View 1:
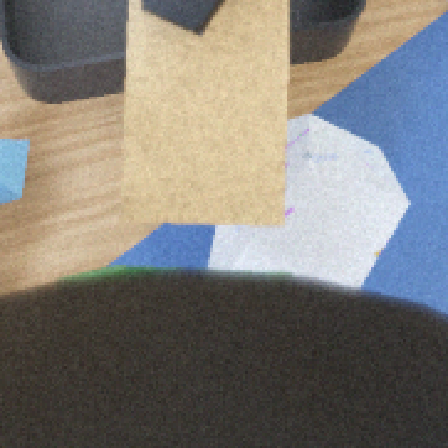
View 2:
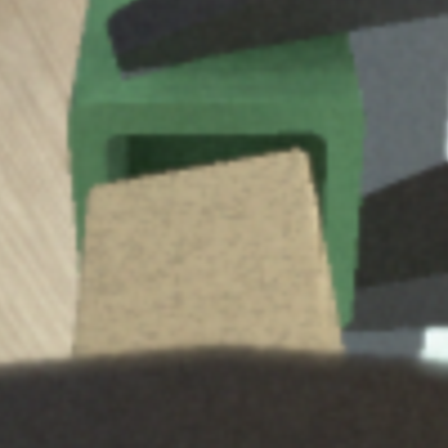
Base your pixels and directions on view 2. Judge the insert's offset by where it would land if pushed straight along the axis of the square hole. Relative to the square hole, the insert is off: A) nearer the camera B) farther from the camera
A

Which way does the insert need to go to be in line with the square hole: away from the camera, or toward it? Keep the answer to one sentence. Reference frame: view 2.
It needs to go away from the camera.

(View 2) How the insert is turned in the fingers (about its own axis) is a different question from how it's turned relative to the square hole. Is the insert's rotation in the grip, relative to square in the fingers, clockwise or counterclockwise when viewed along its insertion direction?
Counterclockwise

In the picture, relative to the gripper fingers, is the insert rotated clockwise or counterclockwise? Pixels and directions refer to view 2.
It's rotated counterclockwise.

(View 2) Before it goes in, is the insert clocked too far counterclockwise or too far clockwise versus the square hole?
counterclockwise

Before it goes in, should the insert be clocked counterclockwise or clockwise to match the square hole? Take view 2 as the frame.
clockwise

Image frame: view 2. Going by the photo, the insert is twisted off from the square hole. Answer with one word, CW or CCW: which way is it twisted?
CCW
